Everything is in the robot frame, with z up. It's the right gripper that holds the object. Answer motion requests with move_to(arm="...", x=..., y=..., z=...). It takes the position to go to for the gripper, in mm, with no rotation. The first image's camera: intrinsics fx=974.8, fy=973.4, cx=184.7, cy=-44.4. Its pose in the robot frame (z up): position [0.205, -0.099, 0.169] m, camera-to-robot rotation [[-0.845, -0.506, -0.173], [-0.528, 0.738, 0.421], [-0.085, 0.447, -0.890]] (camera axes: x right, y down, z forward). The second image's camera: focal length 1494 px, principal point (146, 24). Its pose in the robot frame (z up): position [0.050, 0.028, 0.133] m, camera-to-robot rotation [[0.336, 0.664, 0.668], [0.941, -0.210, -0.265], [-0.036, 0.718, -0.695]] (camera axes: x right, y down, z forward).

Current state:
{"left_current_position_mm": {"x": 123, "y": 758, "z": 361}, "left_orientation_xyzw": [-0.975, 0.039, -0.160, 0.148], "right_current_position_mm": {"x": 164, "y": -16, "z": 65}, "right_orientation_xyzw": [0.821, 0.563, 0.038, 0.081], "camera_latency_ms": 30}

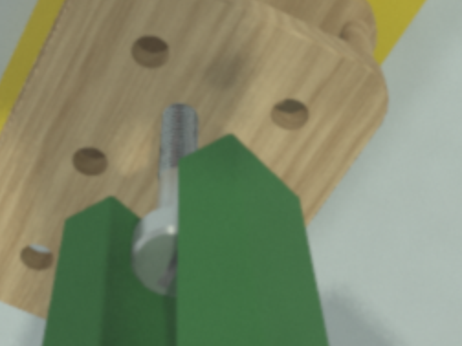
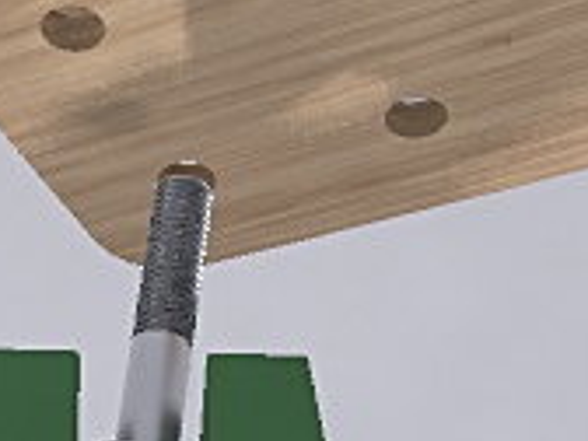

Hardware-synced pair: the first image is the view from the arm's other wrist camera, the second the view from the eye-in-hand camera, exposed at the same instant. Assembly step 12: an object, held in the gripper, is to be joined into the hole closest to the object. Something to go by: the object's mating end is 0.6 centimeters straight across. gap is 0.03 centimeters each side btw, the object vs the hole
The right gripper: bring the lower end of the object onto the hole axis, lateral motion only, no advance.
move_to(arm="right", x=173, y=-19, z=65)
